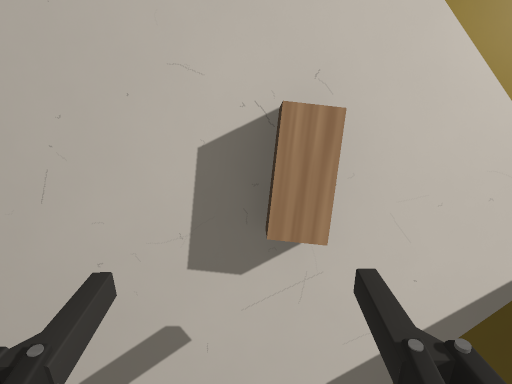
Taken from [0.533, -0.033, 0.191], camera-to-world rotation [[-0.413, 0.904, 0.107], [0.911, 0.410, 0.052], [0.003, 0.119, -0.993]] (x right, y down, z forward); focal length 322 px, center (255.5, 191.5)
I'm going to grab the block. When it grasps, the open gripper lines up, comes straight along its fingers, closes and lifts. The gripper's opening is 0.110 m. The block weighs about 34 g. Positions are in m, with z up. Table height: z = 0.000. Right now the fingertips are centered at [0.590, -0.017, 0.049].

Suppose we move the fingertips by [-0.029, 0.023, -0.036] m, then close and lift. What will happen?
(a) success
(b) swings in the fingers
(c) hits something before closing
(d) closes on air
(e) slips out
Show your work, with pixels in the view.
Open fingertips: [198, 230] and [393, 227]
Their height above the table: 0.014 m
Way in: clear.
The fingers overlap it by 0.012 m from their tips.
Width at the pads: 0.033 m
Once gripped, the pads press on it head-on.
Weight: about 34 g
Center of mass: [302, 173]
The pads can hold that.
Answer: a

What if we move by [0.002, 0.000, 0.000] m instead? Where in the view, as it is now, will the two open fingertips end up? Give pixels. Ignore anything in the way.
[112, 288] and [352, 285]

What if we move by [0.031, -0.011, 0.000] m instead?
[69, 332] and [305, 329]

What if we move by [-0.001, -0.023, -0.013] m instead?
[82, 253] and [305, 249]
